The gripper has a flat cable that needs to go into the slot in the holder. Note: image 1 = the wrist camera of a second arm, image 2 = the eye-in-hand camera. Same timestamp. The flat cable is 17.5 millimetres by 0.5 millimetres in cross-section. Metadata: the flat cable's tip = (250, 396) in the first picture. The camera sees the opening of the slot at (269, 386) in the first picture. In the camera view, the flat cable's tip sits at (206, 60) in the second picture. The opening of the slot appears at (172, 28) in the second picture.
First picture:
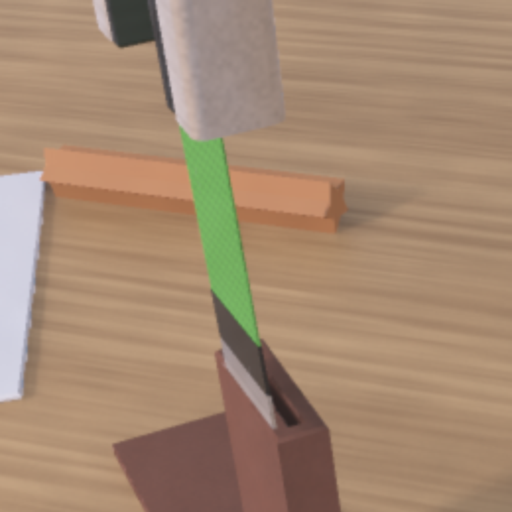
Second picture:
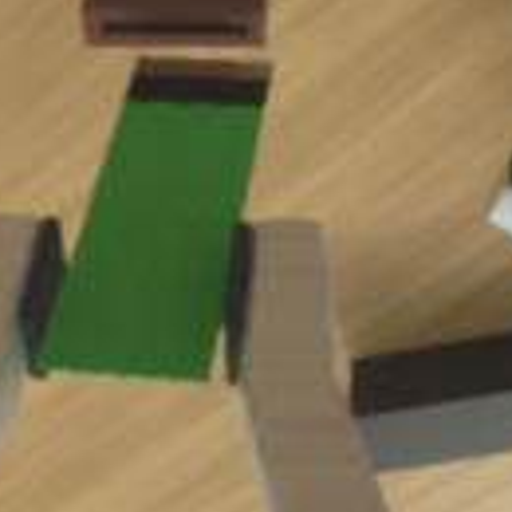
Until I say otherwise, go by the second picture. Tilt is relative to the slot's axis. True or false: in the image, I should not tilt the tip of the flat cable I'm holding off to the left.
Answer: False
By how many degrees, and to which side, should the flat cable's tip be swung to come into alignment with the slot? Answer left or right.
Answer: 4 degrees, left
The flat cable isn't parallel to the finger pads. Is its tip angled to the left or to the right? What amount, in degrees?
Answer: 4 deg right
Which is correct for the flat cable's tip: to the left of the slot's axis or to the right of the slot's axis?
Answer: right
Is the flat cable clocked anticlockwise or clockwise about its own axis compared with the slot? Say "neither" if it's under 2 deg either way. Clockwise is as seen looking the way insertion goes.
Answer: neither
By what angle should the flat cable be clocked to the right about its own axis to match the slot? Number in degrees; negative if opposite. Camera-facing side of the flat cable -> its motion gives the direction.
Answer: 0
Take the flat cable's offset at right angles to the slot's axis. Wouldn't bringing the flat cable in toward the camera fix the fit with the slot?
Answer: Yes
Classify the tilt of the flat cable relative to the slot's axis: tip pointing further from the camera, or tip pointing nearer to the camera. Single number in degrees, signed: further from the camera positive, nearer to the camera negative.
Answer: -1
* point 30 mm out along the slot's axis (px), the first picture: (229, 143)
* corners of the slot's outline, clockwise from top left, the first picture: (237, 352), (250, 349), (302, 421), (289, 425)
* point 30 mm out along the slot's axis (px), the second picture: (144, 172)
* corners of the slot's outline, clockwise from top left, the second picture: (99, 22), (245, 23), (245, 34), (100, 33)
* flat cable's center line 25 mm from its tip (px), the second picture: (173, 180)
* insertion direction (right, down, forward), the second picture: [0.03, -0.50, 0.87]
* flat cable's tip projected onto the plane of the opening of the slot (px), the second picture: (207, 51)
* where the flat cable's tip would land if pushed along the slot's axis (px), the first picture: (253, 411)
